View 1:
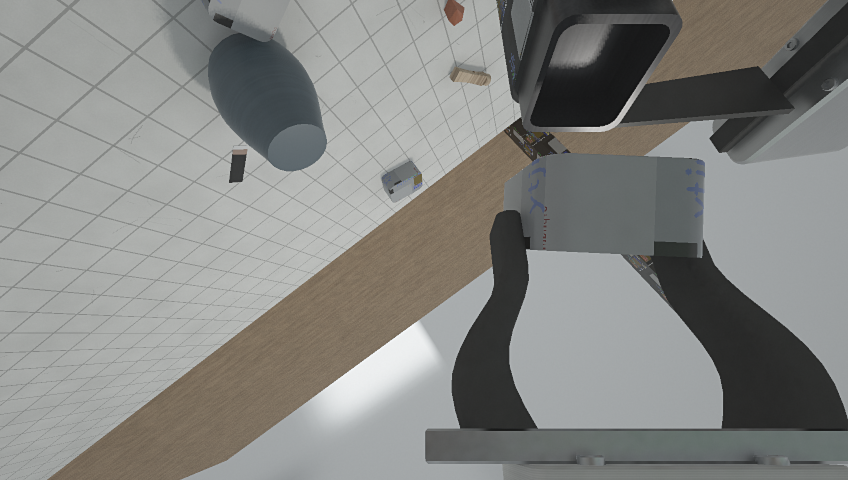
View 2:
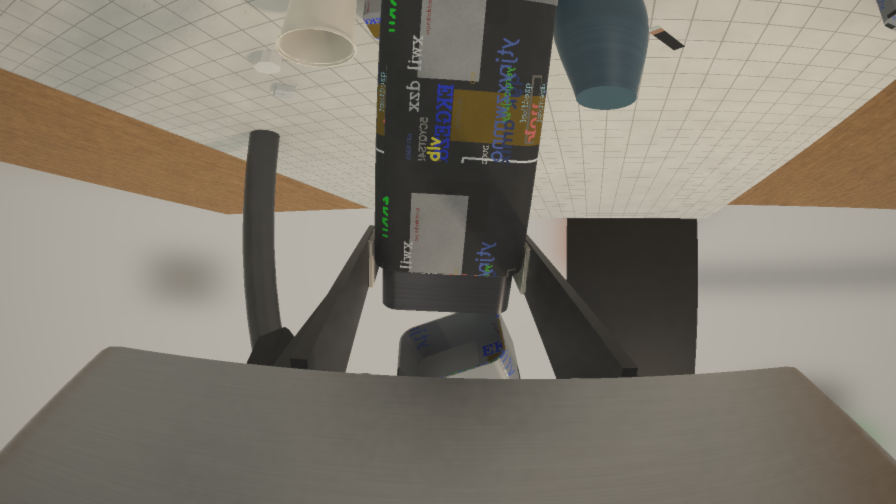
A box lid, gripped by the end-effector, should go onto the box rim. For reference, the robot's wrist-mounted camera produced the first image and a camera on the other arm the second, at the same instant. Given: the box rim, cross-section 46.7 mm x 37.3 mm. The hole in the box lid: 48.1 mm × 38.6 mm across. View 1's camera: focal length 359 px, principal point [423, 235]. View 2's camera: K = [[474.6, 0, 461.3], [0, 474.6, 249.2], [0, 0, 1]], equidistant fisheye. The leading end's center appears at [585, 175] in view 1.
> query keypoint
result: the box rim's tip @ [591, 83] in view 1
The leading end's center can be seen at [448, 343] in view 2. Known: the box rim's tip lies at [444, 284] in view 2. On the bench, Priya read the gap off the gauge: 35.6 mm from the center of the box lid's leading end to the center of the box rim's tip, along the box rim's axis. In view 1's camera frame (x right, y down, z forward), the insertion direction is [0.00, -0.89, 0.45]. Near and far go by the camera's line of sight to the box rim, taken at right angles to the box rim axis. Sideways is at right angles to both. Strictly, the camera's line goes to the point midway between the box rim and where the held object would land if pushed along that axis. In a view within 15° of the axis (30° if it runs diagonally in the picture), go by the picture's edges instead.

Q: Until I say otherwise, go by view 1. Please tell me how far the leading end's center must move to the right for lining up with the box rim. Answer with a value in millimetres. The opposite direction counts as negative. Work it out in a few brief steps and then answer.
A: Leading end at [585, 175], box rim at [591, 83]
Gap along the axis ≈ 35.6 mm
Pushed straight on, it lands at [564, 92]
Its miss has a component of 28.3 px to the left
Scale that way ≈ 3.3 px/mm
Offset = 28.3 / 3.3 = 8.6 mm
So: 8.6
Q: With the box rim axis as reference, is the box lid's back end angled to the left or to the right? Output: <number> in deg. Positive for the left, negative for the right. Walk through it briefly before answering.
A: Leading end at [585, 175]
20 mm back along its center line: [582, 241]
If it were straight, that would be at [600, 233]
The difference has a component of 20.1 px to the left
At about 3.77 px/mm, that's 20.1 / 3.77 = 5.3 mm
Its back end leans asin(5.3 / 20) = 15° that way, so its leading end points to the right
So: 15
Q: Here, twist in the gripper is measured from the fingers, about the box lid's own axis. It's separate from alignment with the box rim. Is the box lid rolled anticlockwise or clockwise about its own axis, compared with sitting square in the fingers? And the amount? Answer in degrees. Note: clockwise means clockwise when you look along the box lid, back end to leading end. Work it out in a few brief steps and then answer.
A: Across its leading end, its midline runs from [517, 172] to [653, 178]
Square in the fingers, that would run from [517, 172] to [652, 178]
So it's rolled about 1° anticlockwise
So: Anticlockwise, 1°
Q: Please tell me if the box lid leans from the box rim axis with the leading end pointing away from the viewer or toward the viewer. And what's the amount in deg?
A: Toward, 21°
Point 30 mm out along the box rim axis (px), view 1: [612, 152]
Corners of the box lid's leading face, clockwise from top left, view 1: [500, 185], [544, 151], [721, 159], [610, 190]
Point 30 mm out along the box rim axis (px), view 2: [440, 344]
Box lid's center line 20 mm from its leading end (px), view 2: [464, 372]
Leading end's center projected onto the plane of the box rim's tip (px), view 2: [453, 275]
